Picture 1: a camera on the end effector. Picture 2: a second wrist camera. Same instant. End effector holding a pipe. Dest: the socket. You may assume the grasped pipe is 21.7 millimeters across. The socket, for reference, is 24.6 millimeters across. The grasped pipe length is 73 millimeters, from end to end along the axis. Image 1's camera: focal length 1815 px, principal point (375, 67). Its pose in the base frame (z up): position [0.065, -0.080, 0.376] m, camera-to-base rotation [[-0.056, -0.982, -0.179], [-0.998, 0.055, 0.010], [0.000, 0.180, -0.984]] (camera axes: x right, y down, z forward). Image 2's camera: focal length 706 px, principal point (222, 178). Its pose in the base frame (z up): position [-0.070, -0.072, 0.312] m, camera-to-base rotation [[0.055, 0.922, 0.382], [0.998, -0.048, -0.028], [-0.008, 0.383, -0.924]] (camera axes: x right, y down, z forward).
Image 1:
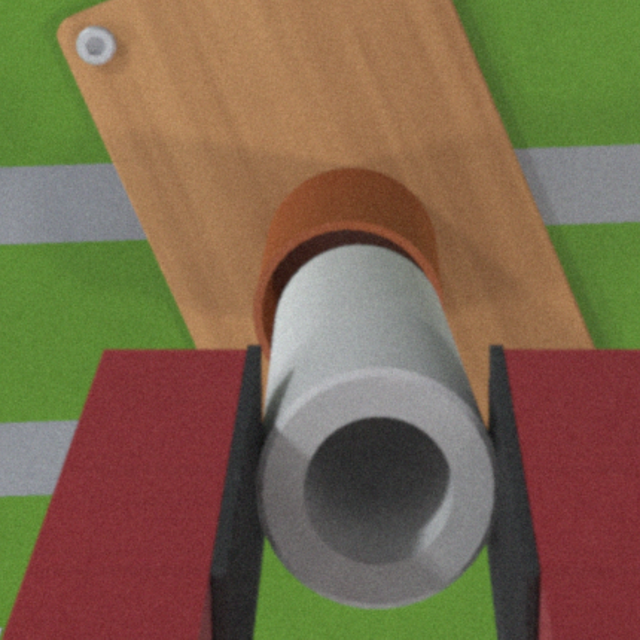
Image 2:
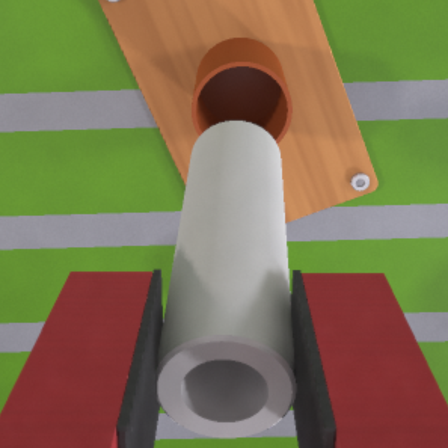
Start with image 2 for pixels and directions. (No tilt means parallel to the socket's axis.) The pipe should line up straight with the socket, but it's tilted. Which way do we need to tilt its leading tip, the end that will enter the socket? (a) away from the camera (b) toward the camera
a

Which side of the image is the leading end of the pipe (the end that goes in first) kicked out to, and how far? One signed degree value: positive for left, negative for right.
-2°

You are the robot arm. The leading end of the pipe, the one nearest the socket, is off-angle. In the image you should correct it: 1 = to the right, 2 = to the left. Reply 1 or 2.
2

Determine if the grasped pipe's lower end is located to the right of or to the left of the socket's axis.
Left

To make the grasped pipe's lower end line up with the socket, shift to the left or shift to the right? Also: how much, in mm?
2 mm right

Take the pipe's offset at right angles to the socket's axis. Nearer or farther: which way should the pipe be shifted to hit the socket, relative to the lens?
Nearer

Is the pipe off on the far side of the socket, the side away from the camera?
Yes
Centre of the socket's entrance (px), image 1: (348, 313)
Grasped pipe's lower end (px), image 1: (359, 329)
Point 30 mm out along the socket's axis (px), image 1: (345, 388)
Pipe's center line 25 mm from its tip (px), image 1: (364, 371)
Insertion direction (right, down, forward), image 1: [0.00, -0.18, 0.98]
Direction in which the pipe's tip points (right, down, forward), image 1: [-0.03, -0.05, 1.00]
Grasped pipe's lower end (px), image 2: (235, 161)
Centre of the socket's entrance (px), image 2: (241, 111)
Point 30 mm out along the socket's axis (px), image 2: (244, 150)
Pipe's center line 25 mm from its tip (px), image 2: (233, 218)
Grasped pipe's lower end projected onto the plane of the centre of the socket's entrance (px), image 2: (235, 130)
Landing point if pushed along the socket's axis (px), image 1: (361, 276)
